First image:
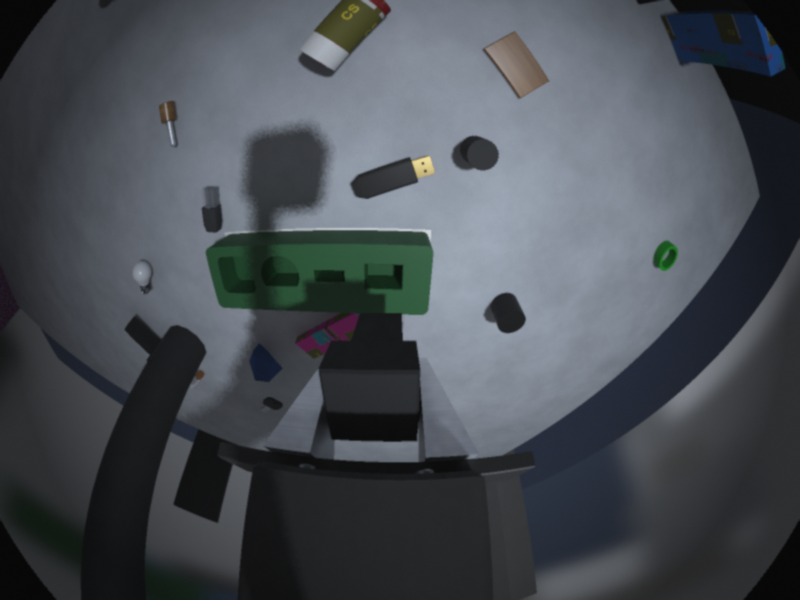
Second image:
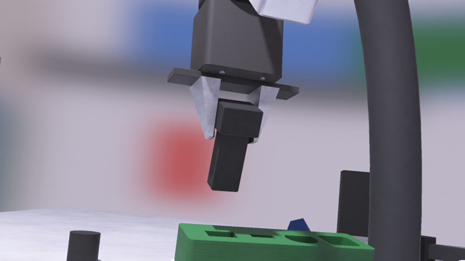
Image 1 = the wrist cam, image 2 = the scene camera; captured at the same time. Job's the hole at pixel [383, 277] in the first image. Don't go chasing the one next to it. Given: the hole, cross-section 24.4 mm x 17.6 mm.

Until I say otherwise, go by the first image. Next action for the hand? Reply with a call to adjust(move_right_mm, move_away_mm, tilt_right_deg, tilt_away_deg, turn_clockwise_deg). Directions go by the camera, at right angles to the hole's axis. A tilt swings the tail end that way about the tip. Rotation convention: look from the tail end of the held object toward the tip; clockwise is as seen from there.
adjust(-1.6, -13.3, 1, 12, 2)
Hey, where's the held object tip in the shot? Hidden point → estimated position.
(381, 325)
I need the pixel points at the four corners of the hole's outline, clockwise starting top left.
(364, 264), (402, 265), (401, 289), (364, 288)
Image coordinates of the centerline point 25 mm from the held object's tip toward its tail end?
(378, 346)
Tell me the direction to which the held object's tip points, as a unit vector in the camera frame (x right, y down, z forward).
[-0.01, -0.31, 0.95]
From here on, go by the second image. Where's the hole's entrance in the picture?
(221, 233)
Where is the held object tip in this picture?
(222, 188)
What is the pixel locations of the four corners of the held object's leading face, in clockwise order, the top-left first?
(208, 184), (231, 185), (236, 192), (212, 190)
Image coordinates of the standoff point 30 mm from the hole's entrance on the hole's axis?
(226, 197)
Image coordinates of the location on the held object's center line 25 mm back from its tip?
(227, 159)
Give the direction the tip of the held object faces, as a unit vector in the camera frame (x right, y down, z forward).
[-0.19, 0.96, 0.23]
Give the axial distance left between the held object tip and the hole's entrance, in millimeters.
35.1
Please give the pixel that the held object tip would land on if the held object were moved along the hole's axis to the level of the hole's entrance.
(216, 229)
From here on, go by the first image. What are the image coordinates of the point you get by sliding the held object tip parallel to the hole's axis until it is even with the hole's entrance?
(384, 295)
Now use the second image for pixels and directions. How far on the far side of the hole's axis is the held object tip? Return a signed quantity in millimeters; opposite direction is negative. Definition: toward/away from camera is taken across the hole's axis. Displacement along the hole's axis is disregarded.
12.7
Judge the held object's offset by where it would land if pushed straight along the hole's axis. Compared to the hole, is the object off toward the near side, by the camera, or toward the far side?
Toward the far side, 12.7 mm.
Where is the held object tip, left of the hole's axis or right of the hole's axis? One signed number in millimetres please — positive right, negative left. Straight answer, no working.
-4.3
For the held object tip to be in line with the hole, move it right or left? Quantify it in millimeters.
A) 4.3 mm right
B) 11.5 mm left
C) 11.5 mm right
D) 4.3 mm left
A
